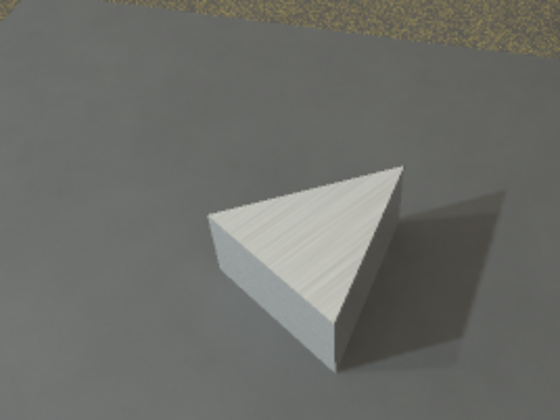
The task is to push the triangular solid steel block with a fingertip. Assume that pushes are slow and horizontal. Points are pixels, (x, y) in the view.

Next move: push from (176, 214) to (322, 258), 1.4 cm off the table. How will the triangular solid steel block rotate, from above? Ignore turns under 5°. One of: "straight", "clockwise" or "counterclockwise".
counterclockwise
